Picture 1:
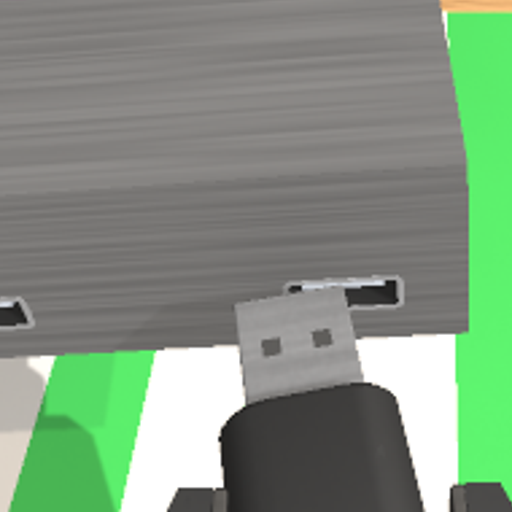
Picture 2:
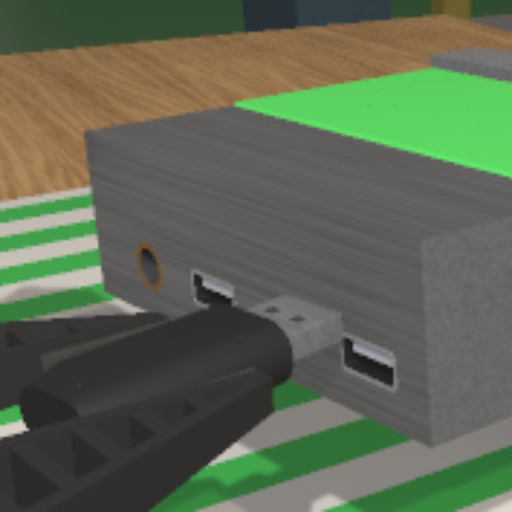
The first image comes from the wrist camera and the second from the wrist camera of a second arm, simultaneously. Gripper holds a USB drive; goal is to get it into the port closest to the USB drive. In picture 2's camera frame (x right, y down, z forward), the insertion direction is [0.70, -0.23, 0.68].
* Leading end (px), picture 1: (289, 304)
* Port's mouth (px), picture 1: (343, 294)
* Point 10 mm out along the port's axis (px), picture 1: (347, 380)
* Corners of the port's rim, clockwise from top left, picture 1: (288, 285), (396, 279), (398, 303), (292, 309)
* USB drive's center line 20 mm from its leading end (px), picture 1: (323, 502)
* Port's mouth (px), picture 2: (368, 361)
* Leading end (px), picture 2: (314, 317)
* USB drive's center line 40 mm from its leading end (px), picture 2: (81, 410)
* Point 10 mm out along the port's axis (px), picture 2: (311, 380)
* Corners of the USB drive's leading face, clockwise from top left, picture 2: (285, 293), (343, 313), (343, 341), (286, 321)
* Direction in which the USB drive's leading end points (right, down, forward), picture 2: [0.57, -0.27, 0.78]
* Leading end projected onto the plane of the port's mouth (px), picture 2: (342, 308)
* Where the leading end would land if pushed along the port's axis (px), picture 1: (289, 262)
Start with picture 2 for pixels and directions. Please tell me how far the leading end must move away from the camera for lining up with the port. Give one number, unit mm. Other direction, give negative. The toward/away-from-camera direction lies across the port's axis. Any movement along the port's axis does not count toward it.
-2.2
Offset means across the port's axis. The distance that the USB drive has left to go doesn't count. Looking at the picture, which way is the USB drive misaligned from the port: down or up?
Up
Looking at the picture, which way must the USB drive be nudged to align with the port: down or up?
Down
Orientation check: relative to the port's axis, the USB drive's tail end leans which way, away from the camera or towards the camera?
Towards
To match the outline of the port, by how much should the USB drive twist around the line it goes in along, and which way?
Anticlockwise, 4°.
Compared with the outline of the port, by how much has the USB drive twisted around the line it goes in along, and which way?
Clockwise, 4°.
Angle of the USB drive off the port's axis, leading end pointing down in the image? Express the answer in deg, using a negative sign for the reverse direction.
-4
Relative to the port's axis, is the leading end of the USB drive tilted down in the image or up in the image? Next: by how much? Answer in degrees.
Up, 4°
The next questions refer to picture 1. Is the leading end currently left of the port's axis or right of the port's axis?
Left
